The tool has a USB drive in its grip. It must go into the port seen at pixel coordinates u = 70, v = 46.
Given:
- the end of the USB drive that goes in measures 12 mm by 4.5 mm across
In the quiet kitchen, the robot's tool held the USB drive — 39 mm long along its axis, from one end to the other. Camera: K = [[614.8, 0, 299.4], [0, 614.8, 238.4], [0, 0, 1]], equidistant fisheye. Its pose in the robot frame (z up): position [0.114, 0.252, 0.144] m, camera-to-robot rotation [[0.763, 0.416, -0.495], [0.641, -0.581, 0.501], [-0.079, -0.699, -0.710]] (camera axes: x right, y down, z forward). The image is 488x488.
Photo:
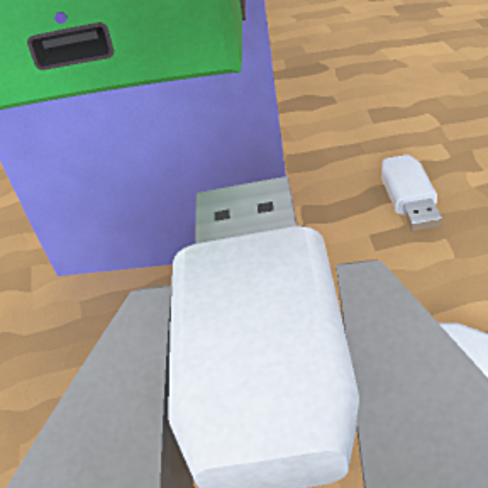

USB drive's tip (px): (244, 197)
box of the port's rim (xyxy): [30, 25, 110, 67]
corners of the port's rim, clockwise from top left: (30, 40), (102, 25), (110, 54), (39, 67)
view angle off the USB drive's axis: 37°
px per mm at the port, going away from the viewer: 5.3
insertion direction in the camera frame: [-0.07, -0.71, 0.70]
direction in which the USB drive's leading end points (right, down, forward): [-0.12, -0.66, 0.75]
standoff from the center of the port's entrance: 29 mm
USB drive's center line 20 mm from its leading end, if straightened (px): (246, 321)
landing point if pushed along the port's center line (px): (244, 81)
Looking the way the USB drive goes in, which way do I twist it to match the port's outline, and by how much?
Clockwise, 2°
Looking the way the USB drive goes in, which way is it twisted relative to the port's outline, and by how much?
Counterclockwise, 2°
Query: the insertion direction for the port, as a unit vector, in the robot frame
[-0.70, 0.72, 0.00]
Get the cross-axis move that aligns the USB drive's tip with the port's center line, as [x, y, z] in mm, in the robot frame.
[-19.6, -18.9, 11.4]
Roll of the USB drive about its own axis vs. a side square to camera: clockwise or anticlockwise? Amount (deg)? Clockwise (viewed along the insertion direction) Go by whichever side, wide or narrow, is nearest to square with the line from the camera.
anticlockwise, 7°
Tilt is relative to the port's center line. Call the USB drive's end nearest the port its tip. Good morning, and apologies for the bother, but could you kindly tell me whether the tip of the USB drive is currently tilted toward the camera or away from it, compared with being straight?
Away
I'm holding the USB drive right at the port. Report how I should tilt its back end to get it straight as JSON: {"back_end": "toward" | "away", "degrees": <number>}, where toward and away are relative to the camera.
{"back_end": "away", "degrees": 5}
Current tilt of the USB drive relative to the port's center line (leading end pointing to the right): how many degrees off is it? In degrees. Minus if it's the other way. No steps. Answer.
-2
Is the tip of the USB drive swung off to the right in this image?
No.
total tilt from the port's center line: 5°
